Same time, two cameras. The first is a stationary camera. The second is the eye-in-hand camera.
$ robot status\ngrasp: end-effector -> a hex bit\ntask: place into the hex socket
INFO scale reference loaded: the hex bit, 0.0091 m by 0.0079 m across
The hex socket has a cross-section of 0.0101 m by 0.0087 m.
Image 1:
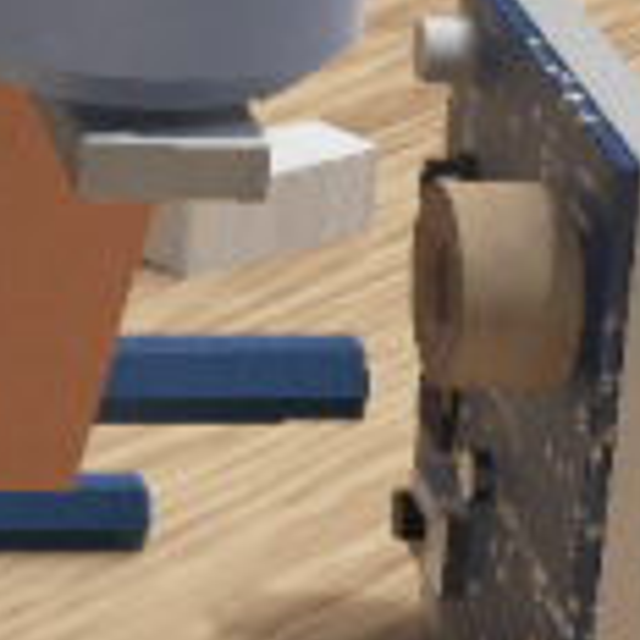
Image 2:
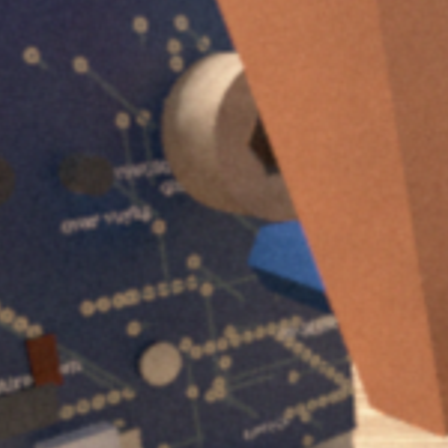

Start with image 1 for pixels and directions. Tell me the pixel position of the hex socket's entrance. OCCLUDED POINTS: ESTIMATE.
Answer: [436, 284]

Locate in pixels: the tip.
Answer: [362, 377]

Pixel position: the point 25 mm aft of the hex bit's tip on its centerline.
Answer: [118, 379]

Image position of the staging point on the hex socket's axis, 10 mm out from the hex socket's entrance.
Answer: [338, 282]

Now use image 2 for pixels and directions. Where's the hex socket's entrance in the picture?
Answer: [286, 139]

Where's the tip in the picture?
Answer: [277, 255]

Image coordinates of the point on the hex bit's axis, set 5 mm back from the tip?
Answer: [300, 262]

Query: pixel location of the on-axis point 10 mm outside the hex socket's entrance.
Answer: [335, 145]

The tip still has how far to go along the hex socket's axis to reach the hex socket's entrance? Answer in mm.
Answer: 4.9 mm

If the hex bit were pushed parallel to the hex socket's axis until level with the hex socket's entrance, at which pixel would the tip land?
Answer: [254, 249]

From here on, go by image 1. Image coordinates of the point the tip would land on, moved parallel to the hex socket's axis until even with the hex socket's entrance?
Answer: [409, 378]

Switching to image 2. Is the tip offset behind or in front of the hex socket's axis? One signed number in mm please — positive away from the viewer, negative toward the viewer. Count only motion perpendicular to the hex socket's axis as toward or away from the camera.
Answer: -2.2

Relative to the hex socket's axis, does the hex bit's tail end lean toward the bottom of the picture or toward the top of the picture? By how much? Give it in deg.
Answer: down, 3°
